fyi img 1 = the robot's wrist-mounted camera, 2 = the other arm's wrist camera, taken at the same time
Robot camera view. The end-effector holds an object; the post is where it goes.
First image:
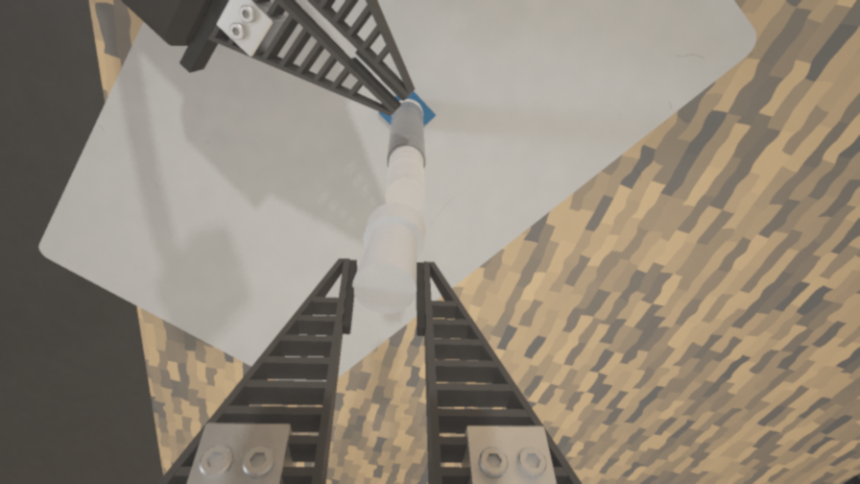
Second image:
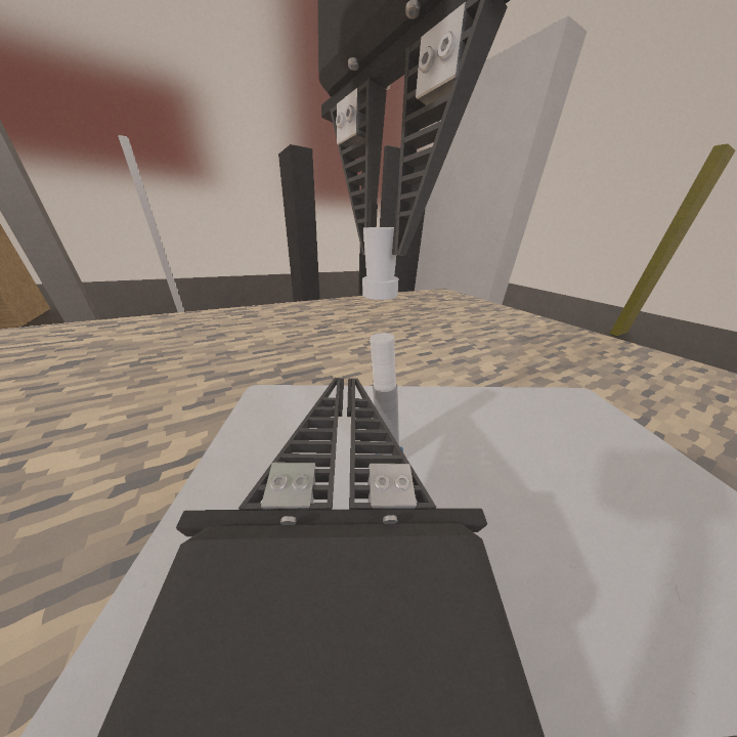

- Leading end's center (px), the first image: (396, 227)
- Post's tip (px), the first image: (405, 197)
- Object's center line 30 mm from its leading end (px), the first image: (385, 282)
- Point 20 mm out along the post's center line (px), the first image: (404, 223)
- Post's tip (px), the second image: (382, 337)
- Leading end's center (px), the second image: (380, 295)
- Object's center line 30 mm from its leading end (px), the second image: (381, 234)
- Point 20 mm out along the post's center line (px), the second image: (380, 305)
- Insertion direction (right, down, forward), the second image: [0.08, 0.87, 0.49]
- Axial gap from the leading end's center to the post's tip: 27 mm
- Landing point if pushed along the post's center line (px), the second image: (382, 339)
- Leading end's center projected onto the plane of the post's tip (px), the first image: (398, 193)

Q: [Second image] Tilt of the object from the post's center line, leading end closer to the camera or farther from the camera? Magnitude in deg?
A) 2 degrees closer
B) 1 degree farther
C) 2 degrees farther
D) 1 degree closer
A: C

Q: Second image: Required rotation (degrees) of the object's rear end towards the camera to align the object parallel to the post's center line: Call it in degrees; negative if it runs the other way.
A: -2

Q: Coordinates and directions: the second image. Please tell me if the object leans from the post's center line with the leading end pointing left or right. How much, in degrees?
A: Left, 4 degrees

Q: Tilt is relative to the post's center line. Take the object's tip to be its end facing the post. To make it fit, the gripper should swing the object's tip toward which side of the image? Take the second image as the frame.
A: Right

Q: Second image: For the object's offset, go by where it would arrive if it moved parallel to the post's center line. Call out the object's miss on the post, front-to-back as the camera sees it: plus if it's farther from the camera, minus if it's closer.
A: -3 mm

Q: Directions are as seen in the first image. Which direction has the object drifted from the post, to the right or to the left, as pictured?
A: It has drifted to the left.

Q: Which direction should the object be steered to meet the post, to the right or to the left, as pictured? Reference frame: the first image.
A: It should be steered to the right.
